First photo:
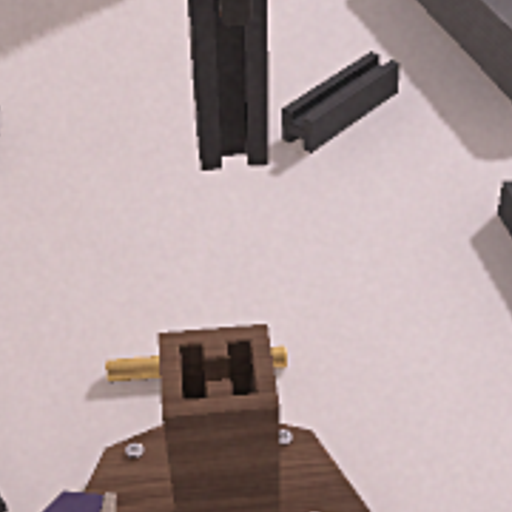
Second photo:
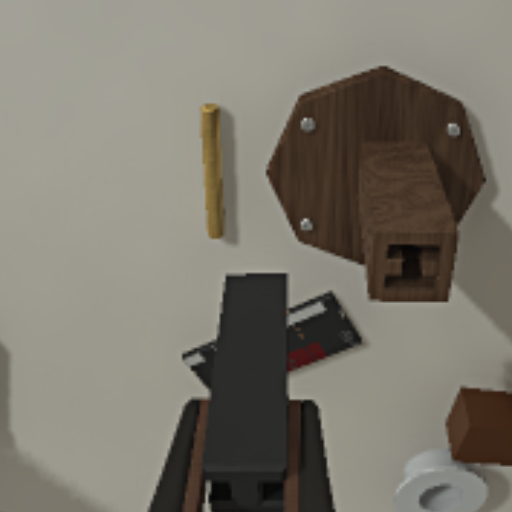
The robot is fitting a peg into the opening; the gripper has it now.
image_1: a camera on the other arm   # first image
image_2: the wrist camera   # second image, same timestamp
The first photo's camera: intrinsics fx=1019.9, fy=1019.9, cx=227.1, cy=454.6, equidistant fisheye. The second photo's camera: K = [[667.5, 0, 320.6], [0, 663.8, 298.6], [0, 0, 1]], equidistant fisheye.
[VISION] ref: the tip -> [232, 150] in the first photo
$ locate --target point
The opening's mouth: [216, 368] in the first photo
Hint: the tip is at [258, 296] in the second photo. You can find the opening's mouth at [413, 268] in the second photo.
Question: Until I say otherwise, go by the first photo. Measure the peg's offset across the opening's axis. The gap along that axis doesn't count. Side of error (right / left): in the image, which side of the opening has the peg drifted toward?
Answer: Right
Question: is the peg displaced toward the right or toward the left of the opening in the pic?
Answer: toward the right
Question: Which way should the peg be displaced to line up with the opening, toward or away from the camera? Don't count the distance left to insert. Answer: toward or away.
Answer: toward
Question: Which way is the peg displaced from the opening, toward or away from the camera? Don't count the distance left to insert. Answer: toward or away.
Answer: away
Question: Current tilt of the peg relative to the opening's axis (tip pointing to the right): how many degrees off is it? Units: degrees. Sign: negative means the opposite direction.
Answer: -0.2
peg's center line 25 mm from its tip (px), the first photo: [227, 50]
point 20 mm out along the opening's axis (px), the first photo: [211, 295]
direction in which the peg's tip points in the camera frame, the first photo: [0.03, 0.58, 0.81]
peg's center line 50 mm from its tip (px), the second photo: [248, 460]
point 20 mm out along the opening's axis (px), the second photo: [422, 312]
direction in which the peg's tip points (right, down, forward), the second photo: [-0.04, -0.59, 0.81]
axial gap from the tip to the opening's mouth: 2.40 cm
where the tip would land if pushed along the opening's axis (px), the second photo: [264, 243]
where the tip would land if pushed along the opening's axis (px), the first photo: [235, 236]
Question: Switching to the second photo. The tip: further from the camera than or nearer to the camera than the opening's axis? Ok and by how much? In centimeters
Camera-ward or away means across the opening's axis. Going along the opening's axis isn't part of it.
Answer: nearer, 1.05 cm
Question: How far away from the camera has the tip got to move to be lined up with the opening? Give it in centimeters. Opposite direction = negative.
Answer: 1.05
